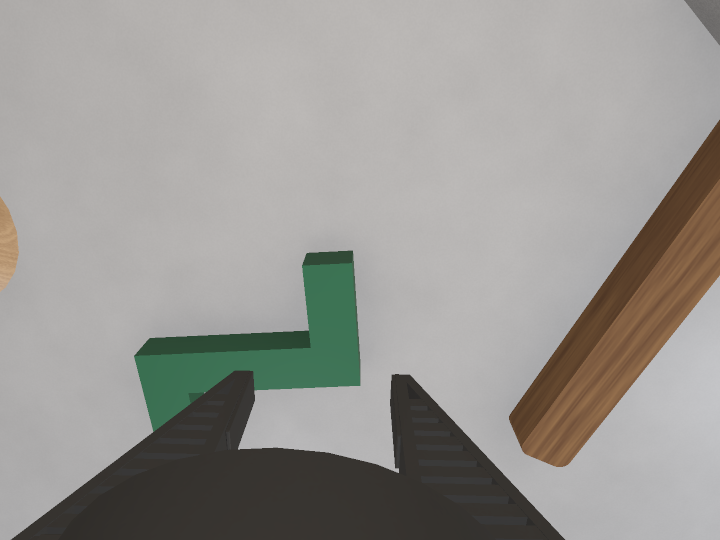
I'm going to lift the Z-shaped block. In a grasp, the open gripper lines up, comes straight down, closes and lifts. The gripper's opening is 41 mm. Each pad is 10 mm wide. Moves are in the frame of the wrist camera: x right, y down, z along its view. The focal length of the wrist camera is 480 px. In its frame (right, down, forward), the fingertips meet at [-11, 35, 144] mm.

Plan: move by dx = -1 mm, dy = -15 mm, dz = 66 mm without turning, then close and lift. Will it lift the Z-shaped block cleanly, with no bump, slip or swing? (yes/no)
yes

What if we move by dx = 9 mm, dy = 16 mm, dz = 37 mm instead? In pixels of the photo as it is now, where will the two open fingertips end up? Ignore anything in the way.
[299, 403] and [408, 406]

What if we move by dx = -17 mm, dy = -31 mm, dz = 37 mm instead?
[229, 278] and [338, 281]

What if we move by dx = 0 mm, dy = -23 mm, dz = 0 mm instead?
[254, 309] and [390, 312]

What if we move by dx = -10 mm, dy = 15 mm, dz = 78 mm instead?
[270, 378] and [358, 380]
